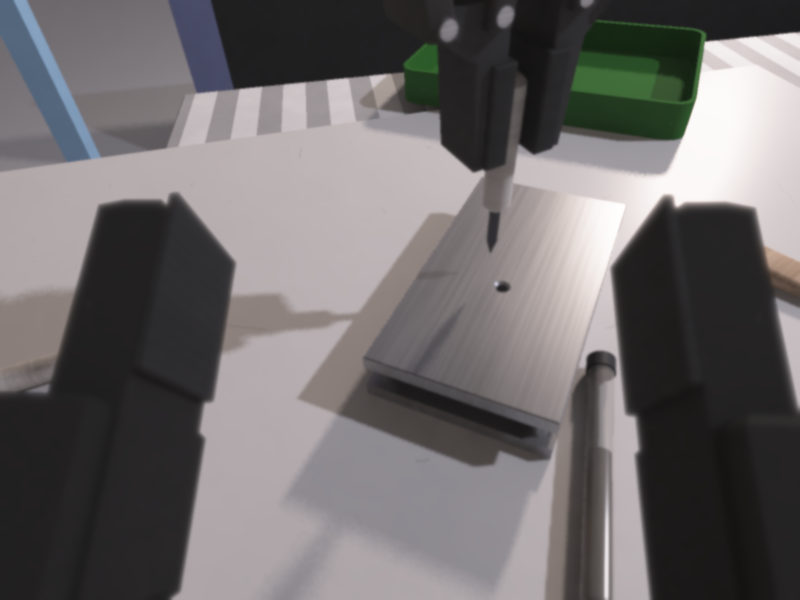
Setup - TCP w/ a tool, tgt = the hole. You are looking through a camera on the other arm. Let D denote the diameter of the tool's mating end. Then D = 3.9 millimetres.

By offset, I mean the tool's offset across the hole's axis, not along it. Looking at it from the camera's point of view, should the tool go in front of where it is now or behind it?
front
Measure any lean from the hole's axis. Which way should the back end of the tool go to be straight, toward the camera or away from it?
Away from the camera, by 2°.
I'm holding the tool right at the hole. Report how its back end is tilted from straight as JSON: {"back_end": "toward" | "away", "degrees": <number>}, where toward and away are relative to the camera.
{"back_end": "toward", "degrees": 2}
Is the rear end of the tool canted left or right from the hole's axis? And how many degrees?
Right, 1 degree
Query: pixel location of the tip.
(490, 252)
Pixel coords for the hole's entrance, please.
(502, 286)
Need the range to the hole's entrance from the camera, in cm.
19.9 cm
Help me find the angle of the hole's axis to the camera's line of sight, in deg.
48 degrees
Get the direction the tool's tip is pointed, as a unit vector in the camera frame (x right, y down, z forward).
[0.03, 0.69, 0.72]
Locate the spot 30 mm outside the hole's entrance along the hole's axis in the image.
(509, 217)
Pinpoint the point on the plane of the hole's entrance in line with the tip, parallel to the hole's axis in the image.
(488, 271)
